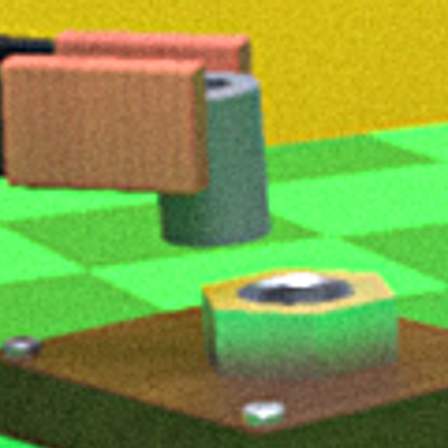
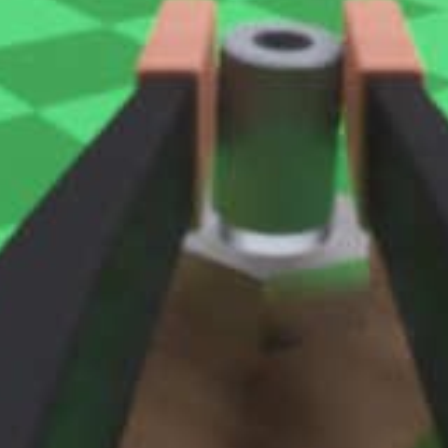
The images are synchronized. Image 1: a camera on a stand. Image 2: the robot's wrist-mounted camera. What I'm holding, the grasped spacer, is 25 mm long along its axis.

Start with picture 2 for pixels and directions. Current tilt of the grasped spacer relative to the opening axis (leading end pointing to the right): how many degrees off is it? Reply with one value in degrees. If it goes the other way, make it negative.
-2.1
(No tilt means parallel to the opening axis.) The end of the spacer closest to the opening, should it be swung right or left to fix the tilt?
It should be swung right.
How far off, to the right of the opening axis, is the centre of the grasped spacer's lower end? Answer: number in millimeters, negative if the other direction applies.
-0.3
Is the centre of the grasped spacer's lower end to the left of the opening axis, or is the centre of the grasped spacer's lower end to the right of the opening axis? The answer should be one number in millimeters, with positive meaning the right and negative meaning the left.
-0.3
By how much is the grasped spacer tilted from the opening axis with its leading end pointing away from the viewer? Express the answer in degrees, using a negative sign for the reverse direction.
+1.6
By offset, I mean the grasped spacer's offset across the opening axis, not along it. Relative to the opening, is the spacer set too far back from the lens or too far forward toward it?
Too far forward toward the lens, 13.5 mm.
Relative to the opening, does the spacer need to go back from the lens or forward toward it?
Back from the lens, 13.5 mm.
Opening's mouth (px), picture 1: (297, 290)
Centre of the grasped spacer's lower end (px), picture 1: (216, 233)
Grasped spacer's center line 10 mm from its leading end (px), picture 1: (211, 173)
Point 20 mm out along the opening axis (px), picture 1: (291, 169)
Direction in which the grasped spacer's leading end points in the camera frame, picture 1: [0.06, 0.90, 0.43]
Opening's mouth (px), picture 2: (274, 222)
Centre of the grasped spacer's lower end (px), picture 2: (272, 204)
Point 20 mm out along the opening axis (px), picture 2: (277, 97)
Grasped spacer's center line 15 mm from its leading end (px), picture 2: (278, 104)
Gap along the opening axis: 9.2 mm
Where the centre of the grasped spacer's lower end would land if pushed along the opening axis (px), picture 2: (271, 265)
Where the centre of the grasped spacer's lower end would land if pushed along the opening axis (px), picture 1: (219, 288)
